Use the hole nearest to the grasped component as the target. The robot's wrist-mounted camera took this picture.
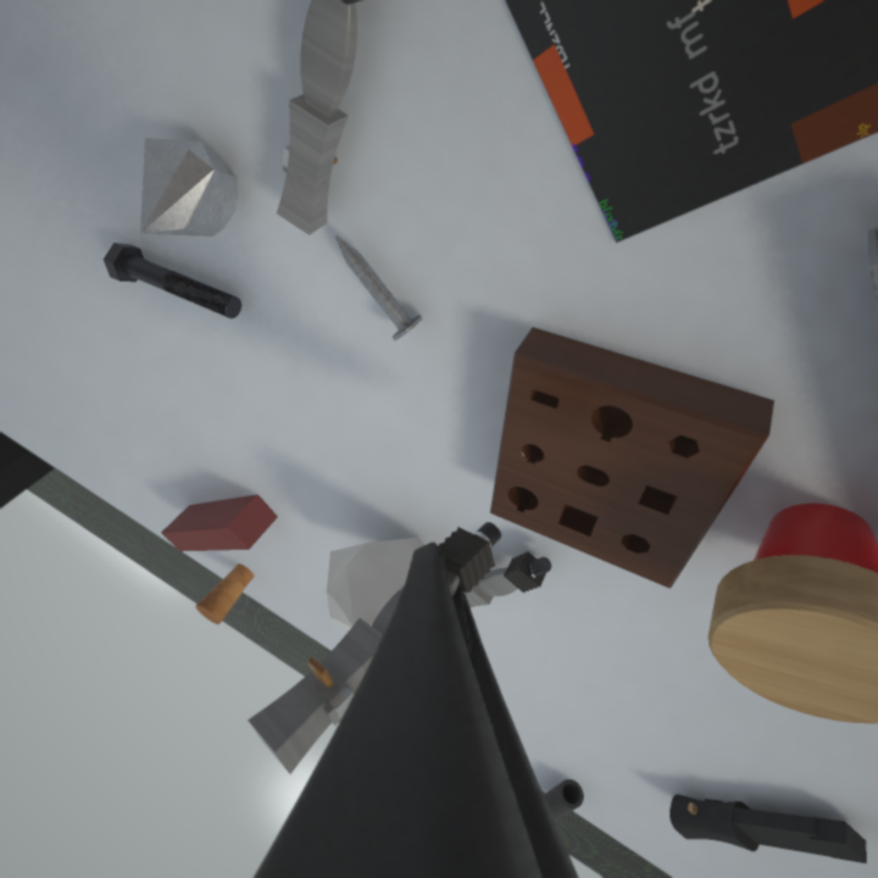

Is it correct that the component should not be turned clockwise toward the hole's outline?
No
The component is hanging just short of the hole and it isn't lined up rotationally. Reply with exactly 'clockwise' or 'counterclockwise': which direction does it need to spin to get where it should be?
clockwise
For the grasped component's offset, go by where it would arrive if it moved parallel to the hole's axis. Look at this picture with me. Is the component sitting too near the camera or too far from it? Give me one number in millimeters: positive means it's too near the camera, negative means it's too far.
-6 mm
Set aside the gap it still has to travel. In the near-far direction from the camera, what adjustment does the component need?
Move it nearer the camera.
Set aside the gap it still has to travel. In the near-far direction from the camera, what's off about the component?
It's too far from the camera.
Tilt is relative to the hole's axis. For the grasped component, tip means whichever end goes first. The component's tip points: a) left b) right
b
